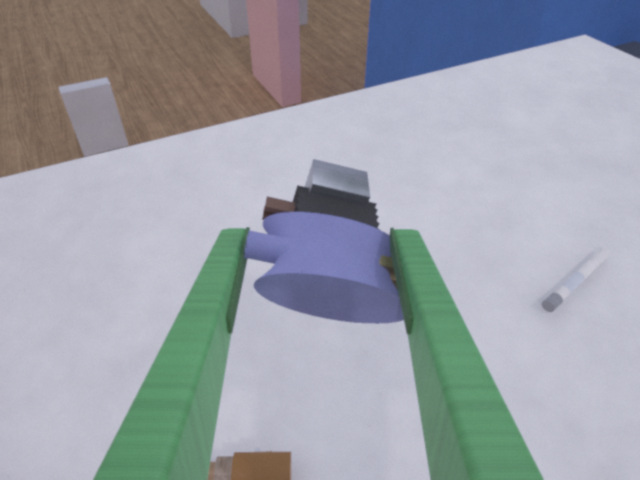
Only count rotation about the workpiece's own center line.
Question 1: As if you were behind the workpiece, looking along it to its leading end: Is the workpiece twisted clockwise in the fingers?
Yes
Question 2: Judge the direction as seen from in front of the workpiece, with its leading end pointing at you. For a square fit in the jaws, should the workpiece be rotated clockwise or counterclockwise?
Clockwise
